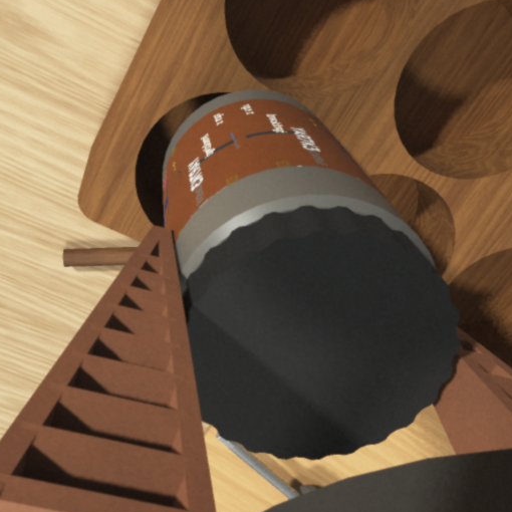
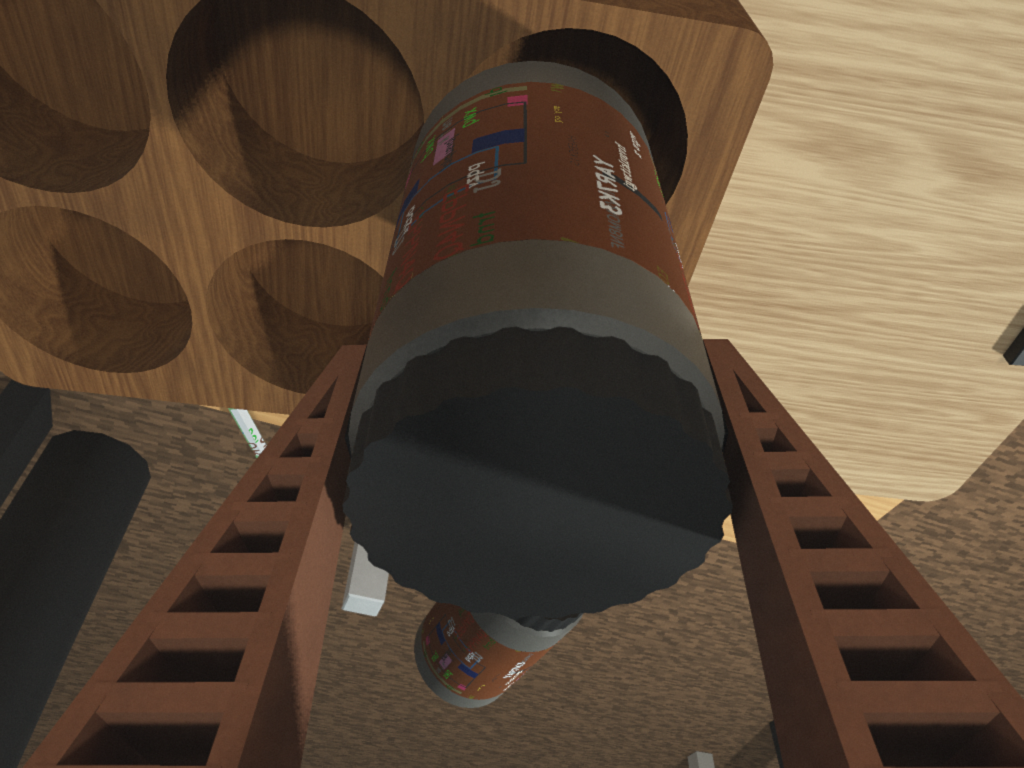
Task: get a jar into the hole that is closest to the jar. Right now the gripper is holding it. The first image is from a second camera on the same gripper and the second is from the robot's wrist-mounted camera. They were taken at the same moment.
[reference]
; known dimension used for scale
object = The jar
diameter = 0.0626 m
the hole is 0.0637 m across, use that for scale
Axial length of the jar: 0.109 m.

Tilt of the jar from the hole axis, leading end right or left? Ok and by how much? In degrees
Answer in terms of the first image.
0°

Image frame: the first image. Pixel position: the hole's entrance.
(220, 177)

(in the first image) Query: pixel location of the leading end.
(247, 173)

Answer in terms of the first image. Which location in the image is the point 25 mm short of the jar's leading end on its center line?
(257, 200)

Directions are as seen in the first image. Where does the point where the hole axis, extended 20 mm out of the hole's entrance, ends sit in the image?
(225, 198)

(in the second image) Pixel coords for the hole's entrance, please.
(564, 157)

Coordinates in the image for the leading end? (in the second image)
(531, 180)

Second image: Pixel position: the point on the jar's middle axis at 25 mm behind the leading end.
(532, 231)

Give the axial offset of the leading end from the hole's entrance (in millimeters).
2.4

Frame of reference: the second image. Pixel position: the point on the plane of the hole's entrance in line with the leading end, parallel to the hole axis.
(531, 175)

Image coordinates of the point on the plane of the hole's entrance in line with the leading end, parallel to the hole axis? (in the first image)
(246, 171)

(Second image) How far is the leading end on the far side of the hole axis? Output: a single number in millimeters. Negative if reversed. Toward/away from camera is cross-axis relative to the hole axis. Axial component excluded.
4.6

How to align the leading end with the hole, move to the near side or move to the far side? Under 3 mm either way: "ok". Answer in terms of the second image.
Near side

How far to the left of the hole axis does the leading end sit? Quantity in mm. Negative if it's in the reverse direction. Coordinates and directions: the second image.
8.9

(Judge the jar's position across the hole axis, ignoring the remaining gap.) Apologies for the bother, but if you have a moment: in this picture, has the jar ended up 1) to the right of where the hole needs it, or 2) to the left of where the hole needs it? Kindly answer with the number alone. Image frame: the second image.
2
